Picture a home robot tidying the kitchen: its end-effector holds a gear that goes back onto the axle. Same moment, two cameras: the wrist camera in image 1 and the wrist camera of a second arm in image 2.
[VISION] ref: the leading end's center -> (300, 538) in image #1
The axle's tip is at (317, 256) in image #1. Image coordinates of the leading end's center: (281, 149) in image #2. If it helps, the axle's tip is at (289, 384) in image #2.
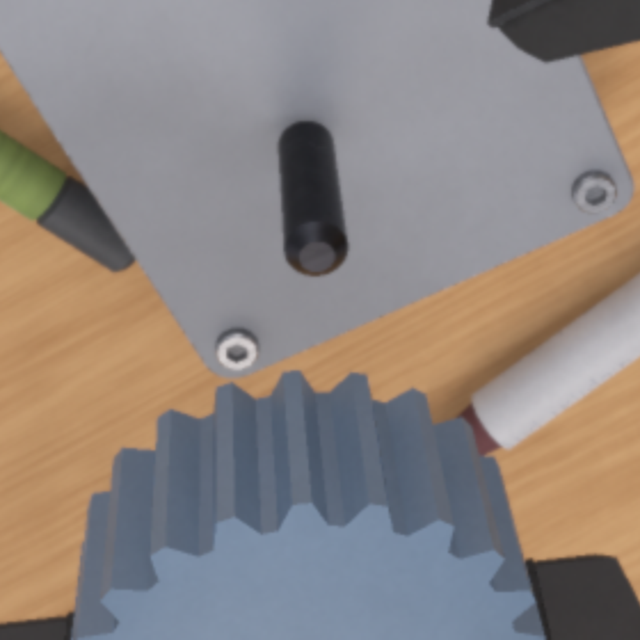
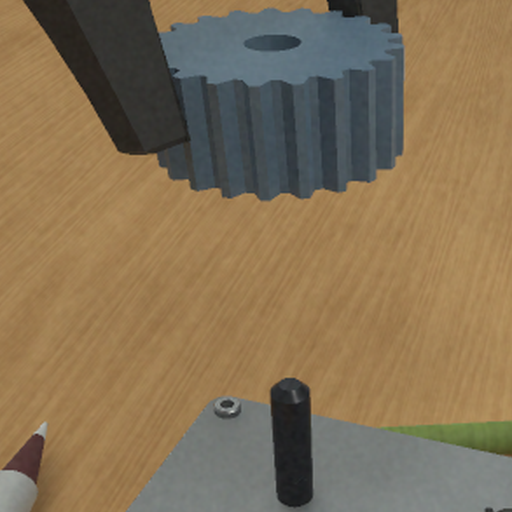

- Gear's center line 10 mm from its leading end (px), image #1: (307, 635)
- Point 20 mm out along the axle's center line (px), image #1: (328, 369)
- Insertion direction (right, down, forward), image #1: [-0.12, -0.43, 0.90]
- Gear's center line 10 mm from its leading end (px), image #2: (275, 76)
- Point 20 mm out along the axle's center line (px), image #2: (284, 279)
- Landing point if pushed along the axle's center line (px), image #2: (291, 368)
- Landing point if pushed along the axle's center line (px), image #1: (285, 283)
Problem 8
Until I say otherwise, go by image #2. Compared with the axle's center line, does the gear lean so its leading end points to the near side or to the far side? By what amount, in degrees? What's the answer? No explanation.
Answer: 1.0° to the near side
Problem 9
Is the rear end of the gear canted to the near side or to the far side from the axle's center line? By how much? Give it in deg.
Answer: 1.0° to the far side
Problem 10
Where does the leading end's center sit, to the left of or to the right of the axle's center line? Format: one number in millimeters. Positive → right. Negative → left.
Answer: 0
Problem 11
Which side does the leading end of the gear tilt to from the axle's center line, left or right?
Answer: Right
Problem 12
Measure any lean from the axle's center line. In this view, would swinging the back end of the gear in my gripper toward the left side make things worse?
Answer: Yes
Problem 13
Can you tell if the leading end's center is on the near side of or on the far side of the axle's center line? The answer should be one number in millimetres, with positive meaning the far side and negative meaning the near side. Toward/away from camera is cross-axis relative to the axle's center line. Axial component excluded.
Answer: +5
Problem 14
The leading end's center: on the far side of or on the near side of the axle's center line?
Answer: Far side
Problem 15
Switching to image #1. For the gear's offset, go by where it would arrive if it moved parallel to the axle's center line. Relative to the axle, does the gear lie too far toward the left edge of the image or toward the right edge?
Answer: It lies too far toward the left edge.
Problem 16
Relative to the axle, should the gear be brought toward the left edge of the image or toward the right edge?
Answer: It should be brought toward the right edge.
